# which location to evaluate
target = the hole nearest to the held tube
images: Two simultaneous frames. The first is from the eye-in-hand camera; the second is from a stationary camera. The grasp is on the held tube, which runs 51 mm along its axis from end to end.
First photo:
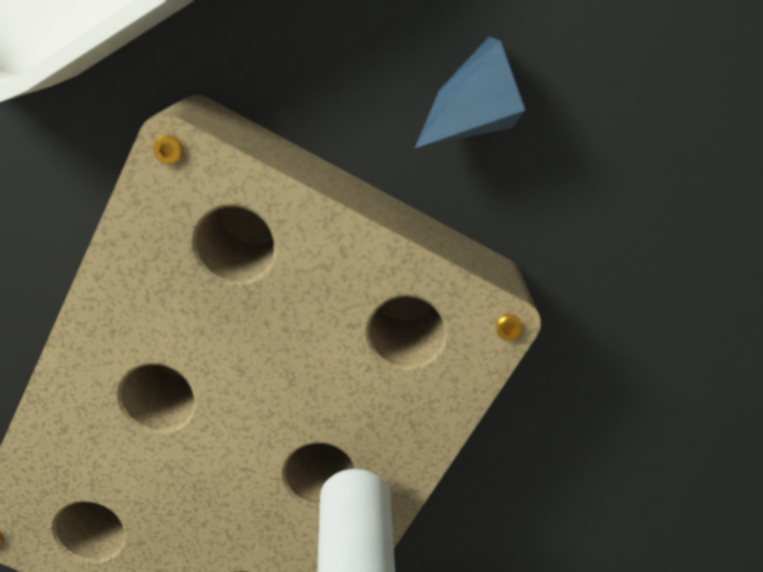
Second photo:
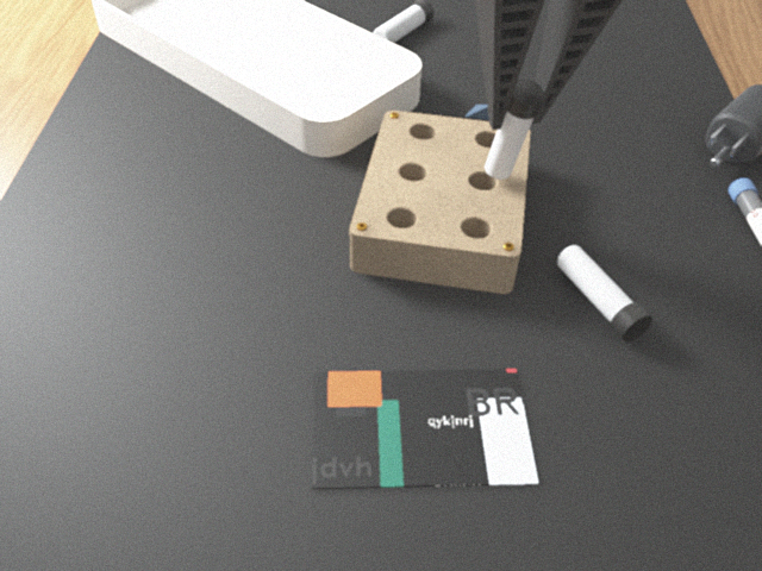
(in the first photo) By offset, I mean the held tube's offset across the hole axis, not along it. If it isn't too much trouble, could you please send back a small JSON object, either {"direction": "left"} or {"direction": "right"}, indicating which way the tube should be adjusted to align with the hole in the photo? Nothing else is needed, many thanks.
{"direction": "left"}
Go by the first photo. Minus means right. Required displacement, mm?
7.1 mm
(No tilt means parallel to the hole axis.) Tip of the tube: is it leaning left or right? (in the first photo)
Left.
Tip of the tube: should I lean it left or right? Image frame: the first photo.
Right.
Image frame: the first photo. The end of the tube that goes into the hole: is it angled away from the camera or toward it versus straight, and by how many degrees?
Toward the camera, 11°
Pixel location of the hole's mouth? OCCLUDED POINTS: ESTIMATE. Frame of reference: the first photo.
(320, 475)
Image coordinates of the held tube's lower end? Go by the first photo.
(355, 491)
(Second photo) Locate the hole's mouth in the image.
(483, 180)
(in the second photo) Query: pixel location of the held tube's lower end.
(497, 170)
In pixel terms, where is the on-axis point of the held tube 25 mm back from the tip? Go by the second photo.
(511, 134)
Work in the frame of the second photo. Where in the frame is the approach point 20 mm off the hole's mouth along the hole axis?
(488, 147)
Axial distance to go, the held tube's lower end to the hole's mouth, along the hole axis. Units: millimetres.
4.9 mm
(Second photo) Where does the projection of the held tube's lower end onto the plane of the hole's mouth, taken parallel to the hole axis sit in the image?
(496, 178)
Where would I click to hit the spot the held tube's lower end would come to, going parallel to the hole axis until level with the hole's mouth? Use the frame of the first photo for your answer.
(356, 477)
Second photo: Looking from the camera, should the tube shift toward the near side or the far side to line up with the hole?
Near side
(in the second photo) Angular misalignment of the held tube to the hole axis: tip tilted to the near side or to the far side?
far side
